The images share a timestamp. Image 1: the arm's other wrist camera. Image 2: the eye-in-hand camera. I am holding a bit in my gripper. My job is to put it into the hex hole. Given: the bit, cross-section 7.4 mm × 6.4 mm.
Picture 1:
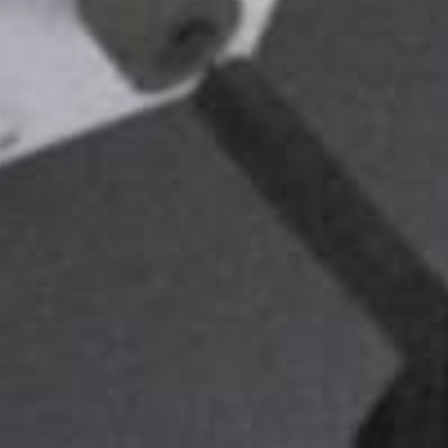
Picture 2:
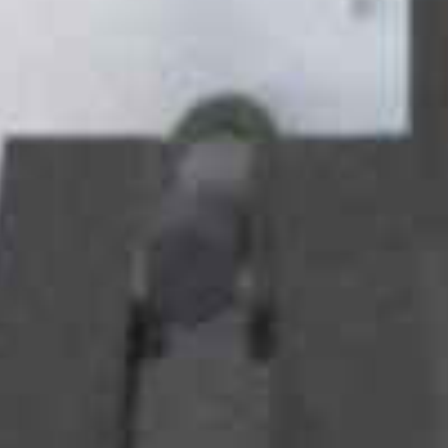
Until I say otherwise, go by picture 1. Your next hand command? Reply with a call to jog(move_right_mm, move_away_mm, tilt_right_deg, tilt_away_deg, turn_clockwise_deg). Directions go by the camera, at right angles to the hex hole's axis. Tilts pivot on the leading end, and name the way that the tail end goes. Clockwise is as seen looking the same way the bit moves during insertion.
jog(0.0, 0.0, 0, 0, 0)
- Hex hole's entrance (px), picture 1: [187, 45]
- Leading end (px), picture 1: [215, 79]
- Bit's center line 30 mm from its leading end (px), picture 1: [426, 328]
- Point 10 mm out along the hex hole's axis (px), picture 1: [251, 121]
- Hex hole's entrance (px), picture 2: [224, 155]
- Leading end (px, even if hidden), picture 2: [223, 159]
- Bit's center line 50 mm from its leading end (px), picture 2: [199, 233]
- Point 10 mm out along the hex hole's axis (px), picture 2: [221, 164]
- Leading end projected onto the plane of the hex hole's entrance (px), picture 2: [224, 155]
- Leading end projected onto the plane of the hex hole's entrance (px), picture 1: [186, 45]
